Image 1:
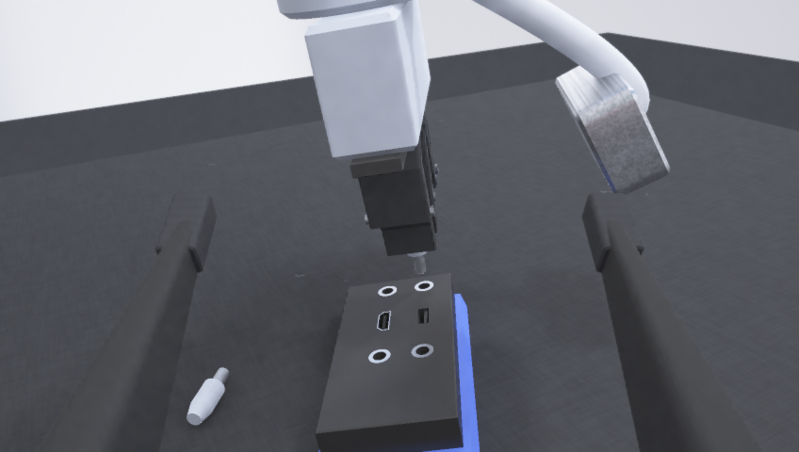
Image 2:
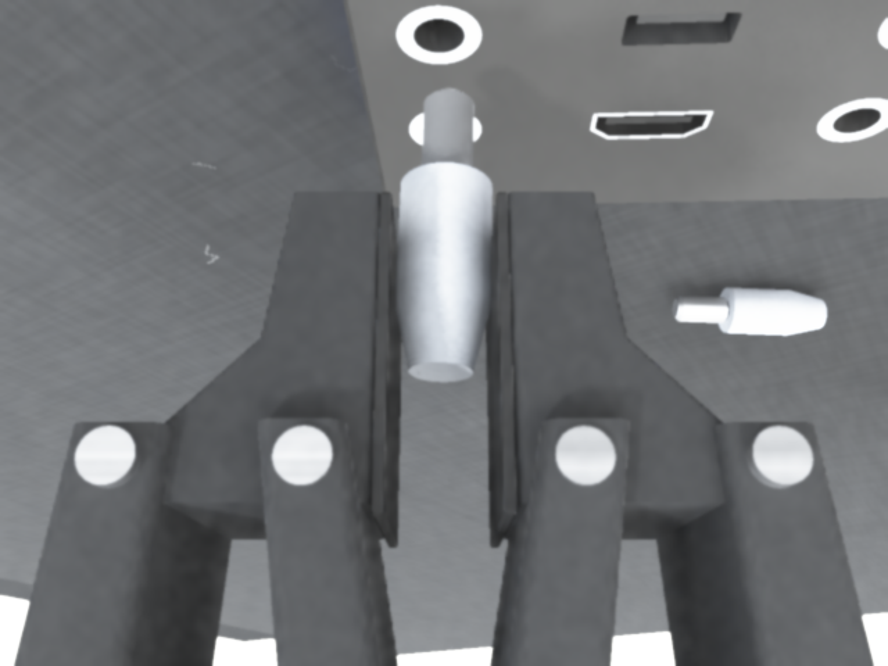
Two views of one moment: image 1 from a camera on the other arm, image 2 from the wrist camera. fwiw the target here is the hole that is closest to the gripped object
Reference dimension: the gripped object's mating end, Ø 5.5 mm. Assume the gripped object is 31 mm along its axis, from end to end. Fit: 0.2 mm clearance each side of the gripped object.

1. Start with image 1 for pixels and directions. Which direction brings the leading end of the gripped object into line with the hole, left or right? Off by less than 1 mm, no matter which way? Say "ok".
ok
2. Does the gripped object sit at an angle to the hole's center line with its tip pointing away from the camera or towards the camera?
Towards
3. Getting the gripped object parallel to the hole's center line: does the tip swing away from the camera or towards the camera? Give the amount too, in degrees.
2 degrees away
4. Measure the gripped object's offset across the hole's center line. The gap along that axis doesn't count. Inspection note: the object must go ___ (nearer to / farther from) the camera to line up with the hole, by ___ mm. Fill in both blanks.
Farther from, 1.1 mm
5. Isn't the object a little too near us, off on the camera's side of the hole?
Yes
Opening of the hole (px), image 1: (424, 286)
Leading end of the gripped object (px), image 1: (421, 272)
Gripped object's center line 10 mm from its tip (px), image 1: (417, 254)
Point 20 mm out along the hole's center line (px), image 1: (417, 250)
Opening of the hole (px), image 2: (439, 35)
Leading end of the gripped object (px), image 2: (449, 99)
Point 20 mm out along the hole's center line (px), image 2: (438, 191)
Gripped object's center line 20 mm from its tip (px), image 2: (444, 265)
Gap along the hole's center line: 8.5 mm
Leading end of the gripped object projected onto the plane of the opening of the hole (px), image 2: (449, 35)
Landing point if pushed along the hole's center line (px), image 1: (424, 287)
